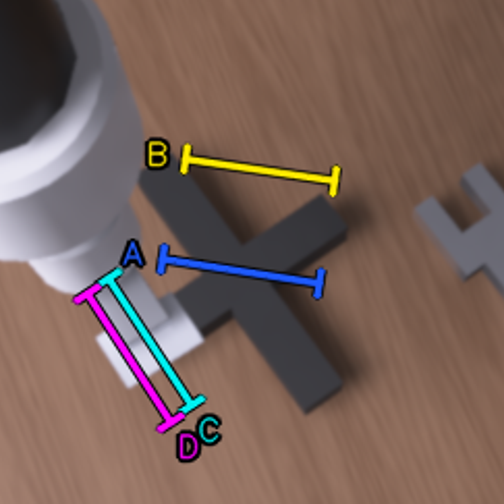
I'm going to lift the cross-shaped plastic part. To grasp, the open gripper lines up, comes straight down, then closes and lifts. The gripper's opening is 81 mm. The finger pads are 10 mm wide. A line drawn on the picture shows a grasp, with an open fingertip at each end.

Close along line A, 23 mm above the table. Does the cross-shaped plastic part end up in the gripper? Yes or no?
No
